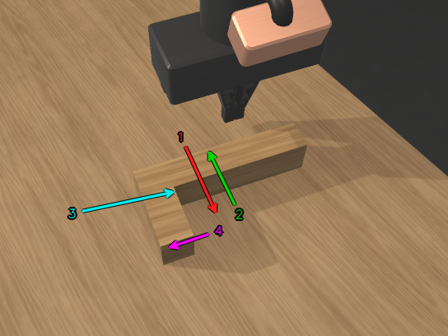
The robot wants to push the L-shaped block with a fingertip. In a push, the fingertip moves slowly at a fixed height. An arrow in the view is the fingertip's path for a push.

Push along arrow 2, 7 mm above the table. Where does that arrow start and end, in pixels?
From [234, 204] to [209, 152]

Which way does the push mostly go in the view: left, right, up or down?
up

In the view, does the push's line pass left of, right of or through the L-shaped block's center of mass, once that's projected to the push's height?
Right of it

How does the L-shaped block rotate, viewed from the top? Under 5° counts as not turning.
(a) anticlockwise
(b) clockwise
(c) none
a
